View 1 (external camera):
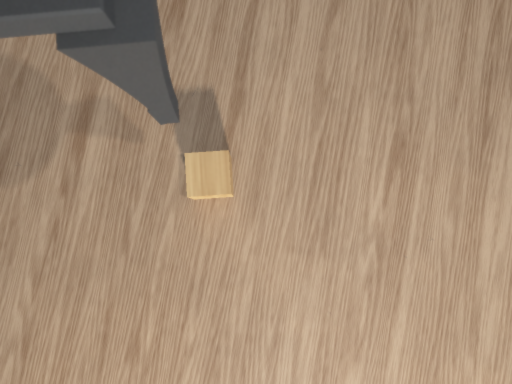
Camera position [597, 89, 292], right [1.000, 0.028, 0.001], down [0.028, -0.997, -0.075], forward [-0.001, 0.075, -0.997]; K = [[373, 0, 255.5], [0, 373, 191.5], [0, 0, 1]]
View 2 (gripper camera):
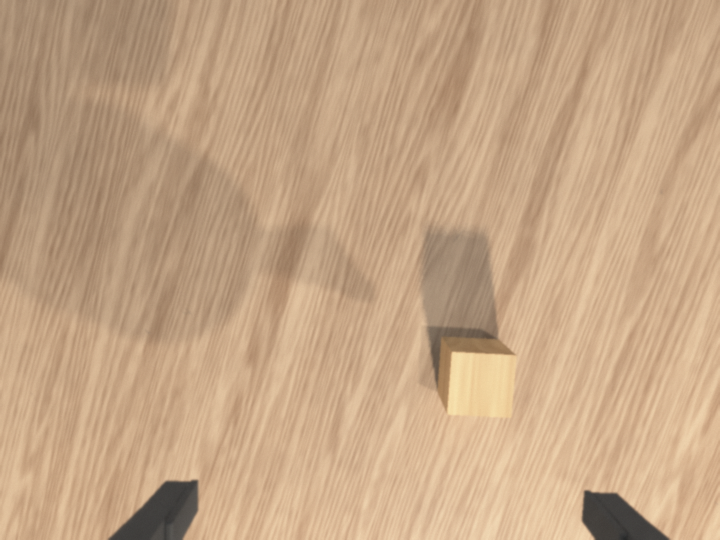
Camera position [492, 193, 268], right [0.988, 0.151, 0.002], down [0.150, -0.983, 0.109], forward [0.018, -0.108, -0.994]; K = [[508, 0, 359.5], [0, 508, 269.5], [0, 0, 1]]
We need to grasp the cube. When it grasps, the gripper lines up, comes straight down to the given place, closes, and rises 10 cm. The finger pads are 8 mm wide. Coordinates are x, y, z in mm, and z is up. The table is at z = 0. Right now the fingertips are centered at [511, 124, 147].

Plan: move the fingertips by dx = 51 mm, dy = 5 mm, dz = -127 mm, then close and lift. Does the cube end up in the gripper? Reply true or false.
true

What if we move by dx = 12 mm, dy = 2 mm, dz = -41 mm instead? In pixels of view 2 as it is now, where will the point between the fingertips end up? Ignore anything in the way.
[419, 429]

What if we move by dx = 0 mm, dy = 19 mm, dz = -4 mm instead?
[401, 422]

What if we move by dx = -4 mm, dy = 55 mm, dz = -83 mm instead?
[388, 254]

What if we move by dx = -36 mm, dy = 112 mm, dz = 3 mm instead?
[311, 9]
